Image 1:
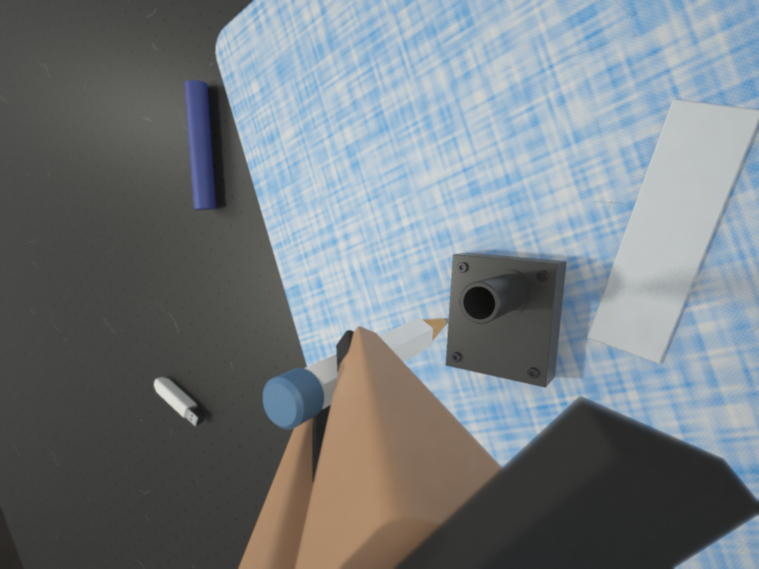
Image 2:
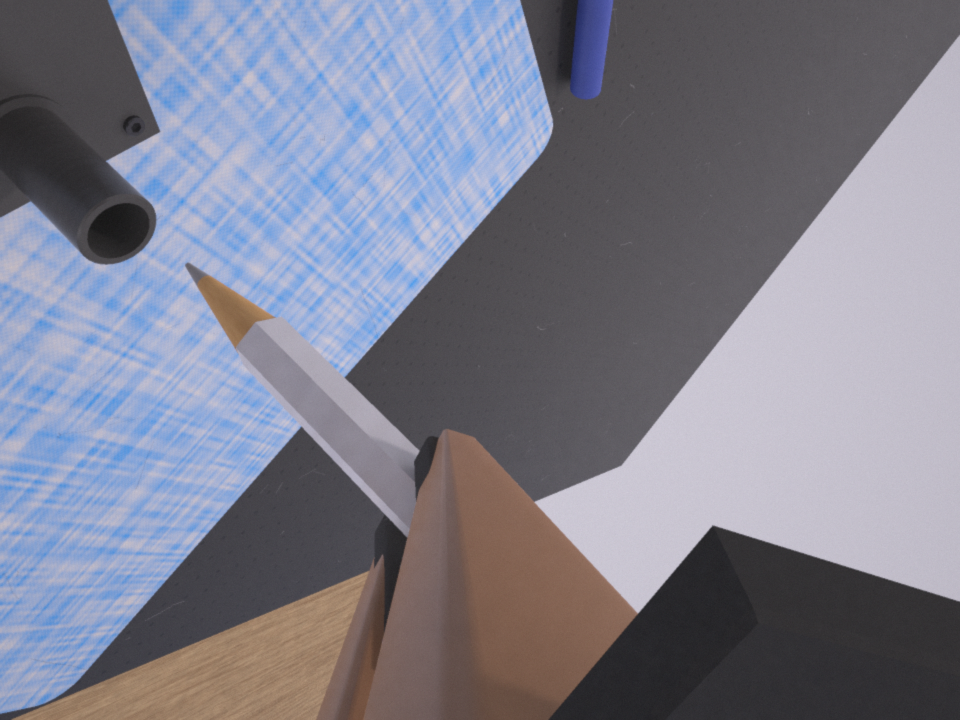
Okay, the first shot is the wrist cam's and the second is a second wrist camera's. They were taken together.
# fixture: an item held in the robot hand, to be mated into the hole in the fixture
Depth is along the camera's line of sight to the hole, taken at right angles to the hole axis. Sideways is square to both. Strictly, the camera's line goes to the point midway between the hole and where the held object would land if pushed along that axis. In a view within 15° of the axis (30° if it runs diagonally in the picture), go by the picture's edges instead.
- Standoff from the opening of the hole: 19.1 mm
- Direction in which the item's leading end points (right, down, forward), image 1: [0.51, -0.14, 0.85]
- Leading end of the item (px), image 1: (448, 319)
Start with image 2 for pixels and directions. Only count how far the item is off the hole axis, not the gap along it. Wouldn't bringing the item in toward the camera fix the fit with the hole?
No
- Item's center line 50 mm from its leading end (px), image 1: (372, 357)
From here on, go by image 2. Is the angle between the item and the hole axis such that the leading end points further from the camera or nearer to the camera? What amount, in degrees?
Further, 2°
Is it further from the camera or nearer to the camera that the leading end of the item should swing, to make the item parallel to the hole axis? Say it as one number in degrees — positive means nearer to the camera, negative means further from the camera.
2
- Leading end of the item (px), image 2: (187, 264)
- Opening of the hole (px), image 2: (119, 231)
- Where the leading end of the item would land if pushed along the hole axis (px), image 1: (469, 311)
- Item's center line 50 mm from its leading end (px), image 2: (362, 442)
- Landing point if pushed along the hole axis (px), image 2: (128, 208)
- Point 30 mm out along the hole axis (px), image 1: (445, 315)
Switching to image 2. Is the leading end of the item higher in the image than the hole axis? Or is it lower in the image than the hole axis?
Higher
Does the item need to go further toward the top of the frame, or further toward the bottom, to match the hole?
Further toward the bottom
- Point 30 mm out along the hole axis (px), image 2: (212, 322)
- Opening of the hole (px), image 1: (478, 302)
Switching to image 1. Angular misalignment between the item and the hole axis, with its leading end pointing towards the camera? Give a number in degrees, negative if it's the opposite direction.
-1
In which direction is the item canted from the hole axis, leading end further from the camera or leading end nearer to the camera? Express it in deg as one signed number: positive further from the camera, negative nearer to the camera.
1
